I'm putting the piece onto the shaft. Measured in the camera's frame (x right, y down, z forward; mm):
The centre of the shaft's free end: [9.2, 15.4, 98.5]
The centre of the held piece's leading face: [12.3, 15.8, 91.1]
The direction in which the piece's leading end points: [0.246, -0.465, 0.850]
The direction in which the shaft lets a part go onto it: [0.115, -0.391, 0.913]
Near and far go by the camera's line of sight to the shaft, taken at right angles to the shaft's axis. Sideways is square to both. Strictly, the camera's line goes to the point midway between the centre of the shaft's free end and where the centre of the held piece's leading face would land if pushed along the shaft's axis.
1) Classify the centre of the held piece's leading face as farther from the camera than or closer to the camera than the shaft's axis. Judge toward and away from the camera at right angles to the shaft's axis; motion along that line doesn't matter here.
Closer
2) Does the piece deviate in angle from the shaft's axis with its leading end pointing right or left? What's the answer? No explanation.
Right
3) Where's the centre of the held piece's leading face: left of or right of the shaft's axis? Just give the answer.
Right
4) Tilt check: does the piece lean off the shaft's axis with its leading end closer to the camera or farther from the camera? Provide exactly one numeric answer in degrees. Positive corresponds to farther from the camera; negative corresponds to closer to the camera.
-5.2
